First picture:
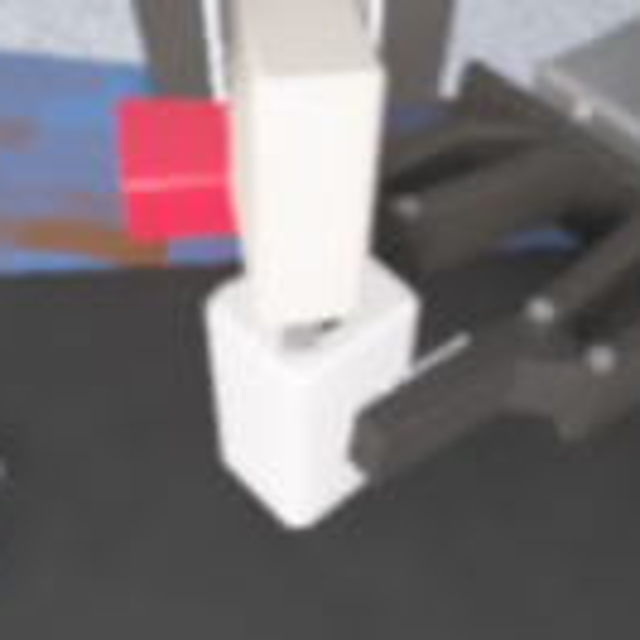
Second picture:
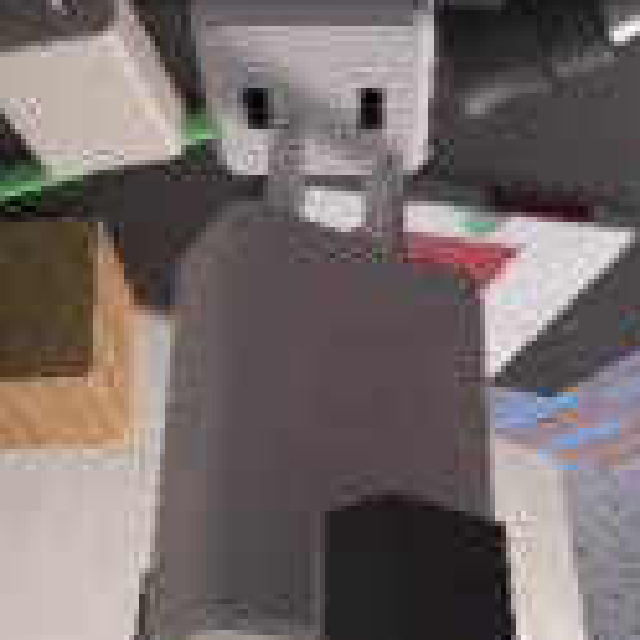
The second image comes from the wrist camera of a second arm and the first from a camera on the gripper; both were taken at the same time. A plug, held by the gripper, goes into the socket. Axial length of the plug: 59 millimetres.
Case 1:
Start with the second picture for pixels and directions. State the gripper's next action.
Swing the plug's back end 2° away from the camera, pivoting on its tip. Twist it 31° counterclockwise, as seen from its back end. Shift the plug 3 mm left and 6 mm towards the camera. Then guide it straight in.
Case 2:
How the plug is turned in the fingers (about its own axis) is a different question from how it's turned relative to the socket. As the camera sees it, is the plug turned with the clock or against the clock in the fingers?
against
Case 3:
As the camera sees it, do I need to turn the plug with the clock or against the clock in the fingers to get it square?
with
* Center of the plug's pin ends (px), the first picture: (291, 321)
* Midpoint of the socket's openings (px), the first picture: (311, 296)
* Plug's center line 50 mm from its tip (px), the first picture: (299, 68)
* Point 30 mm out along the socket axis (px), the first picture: (311, 162)
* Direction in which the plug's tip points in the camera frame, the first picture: [-0.04, 0.61, 0.79]
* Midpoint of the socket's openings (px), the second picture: (314, 108)
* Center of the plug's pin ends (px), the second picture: (336, 144)
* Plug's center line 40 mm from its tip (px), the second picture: (330, 467)
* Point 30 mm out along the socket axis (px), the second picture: (307, 351)
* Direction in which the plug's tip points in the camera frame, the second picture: [0.00, -0.86, 0.50]
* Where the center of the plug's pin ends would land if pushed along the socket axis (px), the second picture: (336, 142)
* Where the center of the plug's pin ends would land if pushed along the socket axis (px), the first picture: (291, 323)
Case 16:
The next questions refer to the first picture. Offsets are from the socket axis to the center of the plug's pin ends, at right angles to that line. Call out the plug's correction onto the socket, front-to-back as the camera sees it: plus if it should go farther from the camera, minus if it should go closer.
+6 mm
